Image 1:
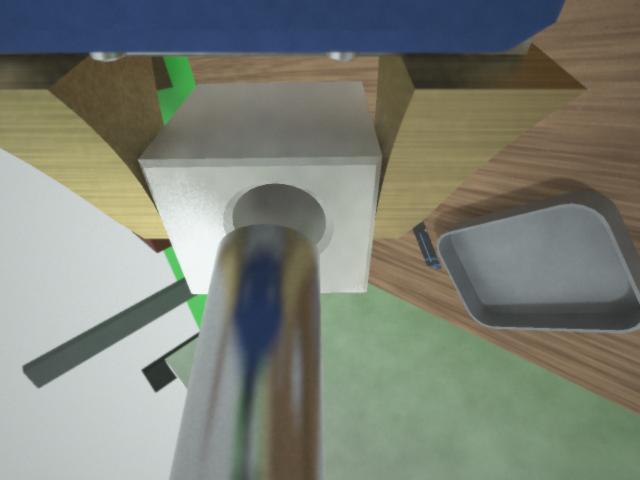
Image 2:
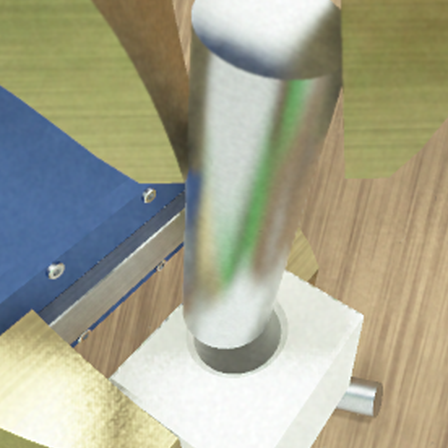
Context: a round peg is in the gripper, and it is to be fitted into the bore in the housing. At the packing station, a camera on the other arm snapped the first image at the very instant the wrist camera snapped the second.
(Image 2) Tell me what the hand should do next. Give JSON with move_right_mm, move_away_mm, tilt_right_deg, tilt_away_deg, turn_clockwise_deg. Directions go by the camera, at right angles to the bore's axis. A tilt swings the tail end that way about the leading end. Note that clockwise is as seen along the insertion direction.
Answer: {"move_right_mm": 1.9, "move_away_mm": -0.6, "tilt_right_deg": -7, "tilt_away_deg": 6, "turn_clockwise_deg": 0}
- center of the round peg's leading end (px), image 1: [269, 257]
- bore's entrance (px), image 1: [278, 228]
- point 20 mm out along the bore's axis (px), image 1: [270, 286]
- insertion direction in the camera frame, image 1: [0.00, -0.66, 0.75]
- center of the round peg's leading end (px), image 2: [227, 306]
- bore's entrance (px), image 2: [237, 329]
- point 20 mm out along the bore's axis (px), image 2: [233, 293]
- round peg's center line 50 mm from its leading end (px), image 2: [245, 199]
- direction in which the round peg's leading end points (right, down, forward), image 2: [-0.25, 0.60, 0.76]
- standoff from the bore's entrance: 12.8 mm
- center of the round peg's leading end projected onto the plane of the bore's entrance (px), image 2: [230, 329]
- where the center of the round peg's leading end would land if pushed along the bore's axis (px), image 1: [274, 223]
